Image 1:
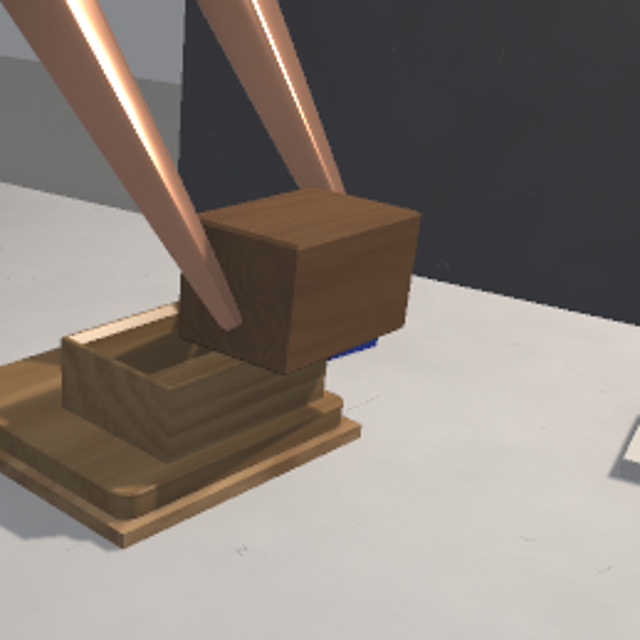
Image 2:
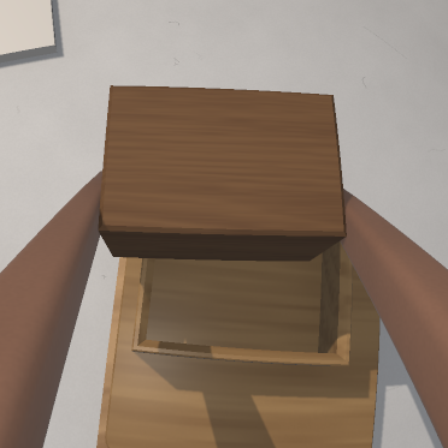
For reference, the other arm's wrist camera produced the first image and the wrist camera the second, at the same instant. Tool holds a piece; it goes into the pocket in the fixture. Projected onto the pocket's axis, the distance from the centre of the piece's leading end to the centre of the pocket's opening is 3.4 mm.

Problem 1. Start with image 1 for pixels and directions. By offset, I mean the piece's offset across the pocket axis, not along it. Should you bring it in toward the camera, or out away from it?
Out away from it
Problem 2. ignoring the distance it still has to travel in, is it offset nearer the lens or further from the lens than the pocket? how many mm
nearer the lens, 4.9 mm
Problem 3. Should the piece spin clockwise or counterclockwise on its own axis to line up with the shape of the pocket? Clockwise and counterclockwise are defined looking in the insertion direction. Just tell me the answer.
clockwise
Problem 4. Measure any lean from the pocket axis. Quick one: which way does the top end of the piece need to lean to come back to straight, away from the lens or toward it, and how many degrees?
Toward the lens, 3°
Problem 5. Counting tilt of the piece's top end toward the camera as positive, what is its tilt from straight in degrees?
-3°
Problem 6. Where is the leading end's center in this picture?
[293, 334]
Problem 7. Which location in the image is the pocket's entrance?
[198, 333]
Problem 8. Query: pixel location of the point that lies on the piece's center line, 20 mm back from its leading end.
[301, 257]
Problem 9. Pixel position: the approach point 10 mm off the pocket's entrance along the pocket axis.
[200, 296]
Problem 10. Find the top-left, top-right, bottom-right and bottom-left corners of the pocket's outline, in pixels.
[79, 337], [220, 292], [312, 328], [171, 381]
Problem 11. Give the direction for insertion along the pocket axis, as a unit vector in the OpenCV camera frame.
[-0.03, 0.87, 0.50]
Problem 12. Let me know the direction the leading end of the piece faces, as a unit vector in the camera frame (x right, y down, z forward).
[-0.05, 0.89, 0.45]
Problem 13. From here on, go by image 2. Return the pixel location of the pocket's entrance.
[251, 284]
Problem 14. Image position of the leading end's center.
[212, 199]
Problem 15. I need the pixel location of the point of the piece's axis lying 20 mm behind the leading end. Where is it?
[220, 173]
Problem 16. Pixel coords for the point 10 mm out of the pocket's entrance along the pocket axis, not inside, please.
[259, 278]
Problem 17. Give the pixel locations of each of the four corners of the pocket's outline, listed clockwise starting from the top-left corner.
[160, 213], [342, 232], [339, 353], [146, 339]
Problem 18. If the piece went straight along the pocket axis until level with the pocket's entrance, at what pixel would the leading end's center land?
[211, 203]
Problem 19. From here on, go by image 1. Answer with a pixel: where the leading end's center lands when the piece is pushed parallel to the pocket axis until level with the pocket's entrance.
[291, 346]
